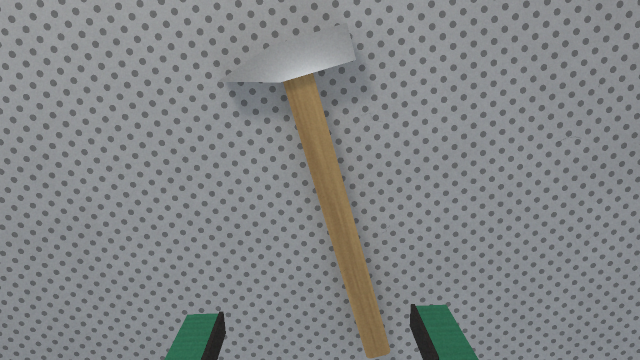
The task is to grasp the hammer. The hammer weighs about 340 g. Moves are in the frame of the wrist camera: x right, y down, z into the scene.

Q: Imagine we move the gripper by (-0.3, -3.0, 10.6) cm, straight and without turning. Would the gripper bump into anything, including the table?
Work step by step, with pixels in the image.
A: Path of the gripper's tip: (317, 318) to (314, 220)
Height above the table: 13.6 cm to 2.6 cm
Nothing is in the way.
Answer: No
